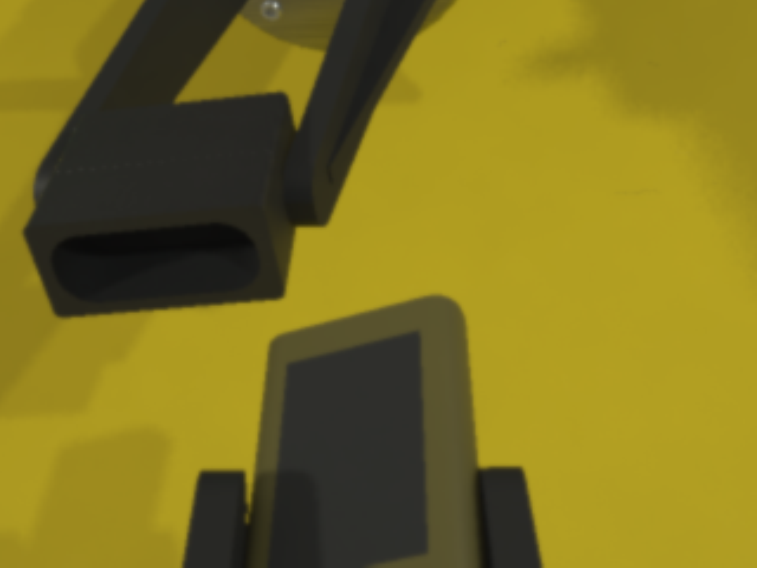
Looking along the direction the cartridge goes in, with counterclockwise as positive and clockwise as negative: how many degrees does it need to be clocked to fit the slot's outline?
-12°
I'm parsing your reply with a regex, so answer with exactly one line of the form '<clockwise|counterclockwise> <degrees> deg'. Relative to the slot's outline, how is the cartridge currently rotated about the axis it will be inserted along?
counterclockwise 12 deg
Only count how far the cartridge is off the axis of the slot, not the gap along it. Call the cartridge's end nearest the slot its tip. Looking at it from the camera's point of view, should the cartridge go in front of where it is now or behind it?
behind
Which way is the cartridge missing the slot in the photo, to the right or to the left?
It's missing it to the right.
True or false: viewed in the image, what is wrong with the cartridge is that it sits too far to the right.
True
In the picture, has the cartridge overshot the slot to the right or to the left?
It has overshot to the right.
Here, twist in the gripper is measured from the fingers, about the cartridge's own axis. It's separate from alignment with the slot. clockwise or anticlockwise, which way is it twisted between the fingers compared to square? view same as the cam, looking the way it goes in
anticlockwise
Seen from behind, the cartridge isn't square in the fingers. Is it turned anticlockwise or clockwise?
anticlockwise
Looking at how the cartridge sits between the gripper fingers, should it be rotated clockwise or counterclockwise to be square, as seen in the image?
Clockwise
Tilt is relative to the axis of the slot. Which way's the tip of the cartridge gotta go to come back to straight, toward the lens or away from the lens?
Away
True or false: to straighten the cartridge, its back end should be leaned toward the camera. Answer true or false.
true
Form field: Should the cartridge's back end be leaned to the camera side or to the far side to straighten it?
The back end should be leaned 3° to the camera side.
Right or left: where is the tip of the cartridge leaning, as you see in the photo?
left
